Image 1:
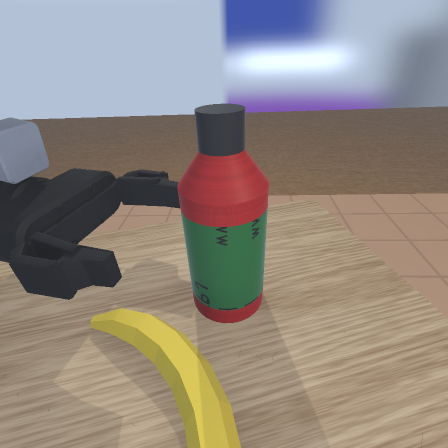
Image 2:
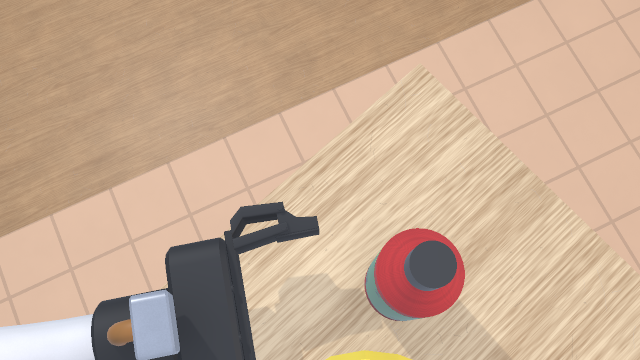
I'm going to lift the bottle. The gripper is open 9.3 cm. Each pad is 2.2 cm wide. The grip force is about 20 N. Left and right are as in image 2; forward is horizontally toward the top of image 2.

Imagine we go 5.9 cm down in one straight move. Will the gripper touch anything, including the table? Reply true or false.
true
